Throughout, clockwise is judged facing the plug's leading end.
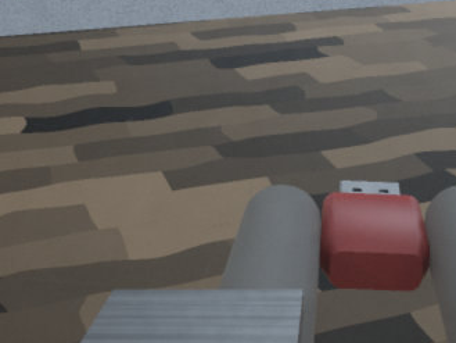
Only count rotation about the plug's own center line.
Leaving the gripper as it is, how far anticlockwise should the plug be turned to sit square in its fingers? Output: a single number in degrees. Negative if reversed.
-3
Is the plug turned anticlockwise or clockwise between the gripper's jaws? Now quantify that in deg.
Anticlockwise, 3°
